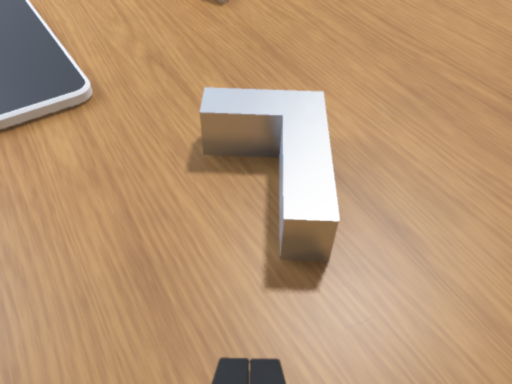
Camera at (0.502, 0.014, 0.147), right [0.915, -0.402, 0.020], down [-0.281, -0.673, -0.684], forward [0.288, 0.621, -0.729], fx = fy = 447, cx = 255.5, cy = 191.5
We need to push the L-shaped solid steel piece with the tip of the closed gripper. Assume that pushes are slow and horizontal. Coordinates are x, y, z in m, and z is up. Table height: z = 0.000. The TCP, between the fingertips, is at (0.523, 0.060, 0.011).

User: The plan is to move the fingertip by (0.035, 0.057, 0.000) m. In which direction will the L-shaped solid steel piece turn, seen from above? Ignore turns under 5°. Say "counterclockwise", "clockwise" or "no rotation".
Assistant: no rotation

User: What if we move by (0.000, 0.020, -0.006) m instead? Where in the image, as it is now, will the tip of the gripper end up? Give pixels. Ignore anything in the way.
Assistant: (225, 333)

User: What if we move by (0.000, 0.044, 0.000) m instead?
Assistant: (201, 268)

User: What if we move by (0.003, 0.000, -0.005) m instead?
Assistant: (258, 383)
